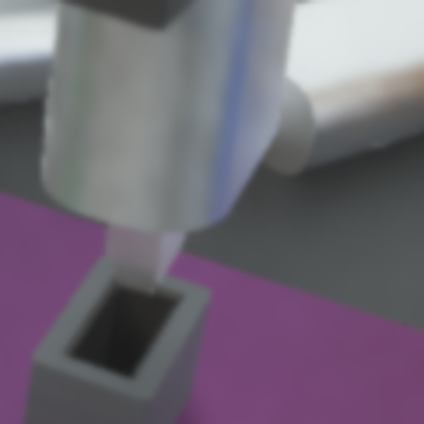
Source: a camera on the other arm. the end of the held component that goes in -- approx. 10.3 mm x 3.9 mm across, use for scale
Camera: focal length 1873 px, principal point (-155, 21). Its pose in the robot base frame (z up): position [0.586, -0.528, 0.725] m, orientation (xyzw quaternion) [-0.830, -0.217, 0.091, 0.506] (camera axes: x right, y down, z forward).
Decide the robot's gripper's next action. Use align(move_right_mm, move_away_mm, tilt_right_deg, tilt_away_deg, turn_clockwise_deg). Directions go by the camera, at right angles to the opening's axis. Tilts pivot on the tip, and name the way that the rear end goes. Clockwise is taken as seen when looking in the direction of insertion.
align(-1.0, -1.8, 3, -2, 1)
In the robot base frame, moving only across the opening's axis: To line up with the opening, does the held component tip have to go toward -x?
yes
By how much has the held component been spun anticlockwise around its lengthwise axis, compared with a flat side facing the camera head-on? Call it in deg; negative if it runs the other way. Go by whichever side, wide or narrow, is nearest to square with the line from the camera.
-14.2
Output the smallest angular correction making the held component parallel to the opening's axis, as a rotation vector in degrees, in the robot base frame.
[2, 3, 0]
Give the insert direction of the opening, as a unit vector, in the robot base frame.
[0.00, 0.00, -1.00]
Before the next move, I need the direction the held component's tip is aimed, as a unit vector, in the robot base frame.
[0.05, -0.03, -1.00]
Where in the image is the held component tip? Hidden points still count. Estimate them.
(149, 267)
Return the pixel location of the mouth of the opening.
(124, 323)
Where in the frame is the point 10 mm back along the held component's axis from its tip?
(163, 147)
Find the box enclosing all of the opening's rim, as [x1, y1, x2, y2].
[68, 275, 178, 375]
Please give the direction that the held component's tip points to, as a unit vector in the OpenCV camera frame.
[-0.03, 0.90, 0.43]
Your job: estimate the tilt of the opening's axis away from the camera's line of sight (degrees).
53.8°
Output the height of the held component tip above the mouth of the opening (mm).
4.1 mm
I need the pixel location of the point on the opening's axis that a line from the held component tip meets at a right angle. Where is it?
(132, 278)
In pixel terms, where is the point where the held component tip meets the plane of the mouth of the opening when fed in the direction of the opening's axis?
(141, 312)
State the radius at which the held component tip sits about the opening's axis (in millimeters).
2.1 mm
